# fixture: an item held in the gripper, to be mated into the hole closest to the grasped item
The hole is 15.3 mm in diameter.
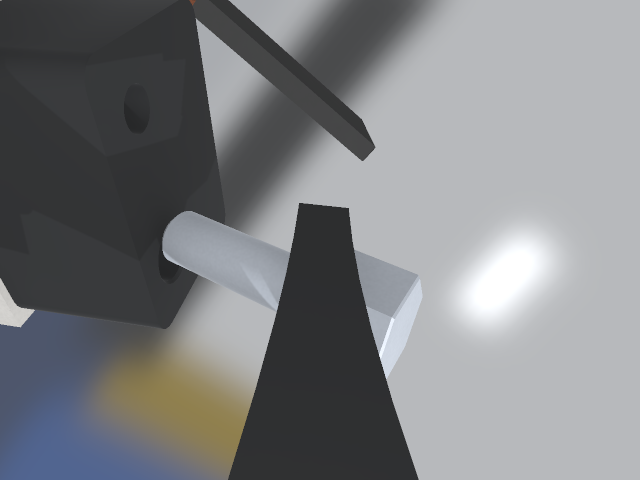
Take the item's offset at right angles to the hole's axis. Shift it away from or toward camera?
Away
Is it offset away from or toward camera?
Toward
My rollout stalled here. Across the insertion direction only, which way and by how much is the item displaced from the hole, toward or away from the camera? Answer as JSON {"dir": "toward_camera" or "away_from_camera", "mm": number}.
{"dir": "toward_camera", "mm": 6.2}
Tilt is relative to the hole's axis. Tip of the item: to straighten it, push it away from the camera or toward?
Toward
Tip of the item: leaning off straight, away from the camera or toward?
Away
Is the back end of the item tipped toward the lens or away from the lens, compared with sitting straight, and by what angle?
Toward the lens, 14°
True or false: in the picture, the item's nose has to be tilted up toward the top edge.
False
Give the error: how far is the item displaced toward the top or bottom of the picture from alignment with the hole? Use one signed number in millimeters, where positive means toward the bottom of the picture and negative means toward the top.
-4.9 mm
